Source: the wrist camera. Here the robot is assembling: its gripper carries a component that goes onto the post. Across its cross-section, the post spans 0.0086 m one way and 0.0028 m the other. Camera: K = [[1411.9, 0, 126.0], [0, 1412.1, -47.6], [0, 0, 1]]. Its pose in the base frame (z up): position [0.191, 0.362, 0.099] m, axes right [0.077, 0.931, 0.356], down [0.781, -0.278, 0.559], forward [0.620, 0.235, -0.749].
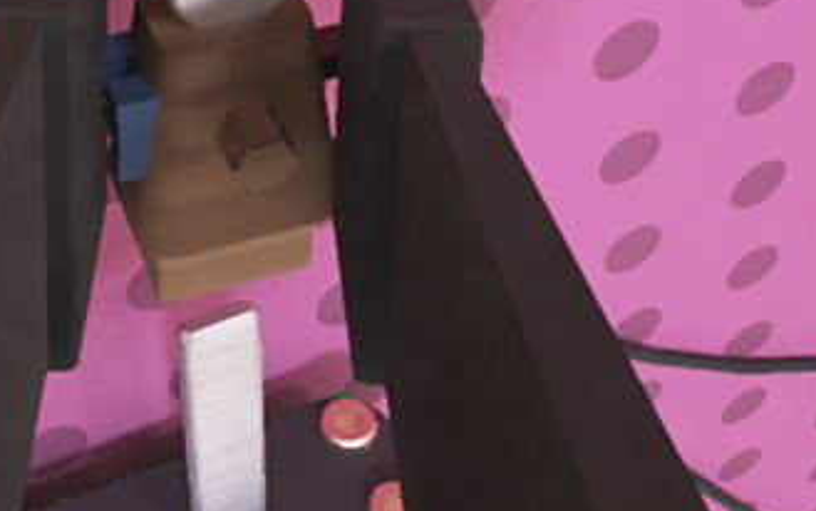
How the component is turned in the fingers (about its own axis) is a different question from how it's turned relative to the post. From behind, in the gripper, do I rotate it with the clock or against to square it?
with
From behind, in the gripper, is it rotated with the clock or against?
against
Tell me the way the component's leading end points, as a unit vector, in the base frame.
[1.00, -0.04, -0.01]
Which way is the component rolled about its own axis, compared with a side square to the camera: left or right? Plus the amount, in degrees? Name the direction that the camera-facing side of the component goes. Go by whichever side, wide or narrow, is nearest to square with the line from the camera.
19.4 degrees right
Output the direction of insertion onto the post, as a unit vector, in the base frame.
[1.00, 0.00, 0.00]
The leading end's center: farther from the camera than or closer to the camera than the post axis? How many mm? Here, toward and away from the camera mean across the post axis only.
1.5 mm closer
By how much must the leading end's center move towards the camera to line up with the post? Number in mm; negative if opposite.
-1.5
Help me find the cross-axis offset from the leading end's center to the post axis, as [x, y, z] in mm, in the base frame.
[0.0, -0.1, -1.7]
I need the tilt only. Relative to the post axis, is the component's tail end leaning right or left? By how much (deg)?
2.2 degrees right
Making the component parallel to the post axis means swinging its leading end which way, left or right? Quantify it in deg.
2.2 degrees right
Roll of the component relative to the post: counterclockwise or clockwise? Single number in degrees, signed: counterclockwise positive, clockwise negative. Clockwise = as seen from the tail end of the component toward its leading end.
-4.8
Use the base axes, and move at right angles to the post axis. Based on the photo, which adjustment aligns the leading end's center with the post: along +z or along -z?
-z
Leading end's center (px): (221, 251)
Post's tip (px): (217, 317)
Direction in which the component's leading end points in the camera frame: [0.04, 0.79, 0.61]
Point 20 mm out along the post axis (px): (209, 174)
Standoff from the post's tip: 11.5 mm
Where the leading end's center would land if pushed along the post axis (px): (226, 329)
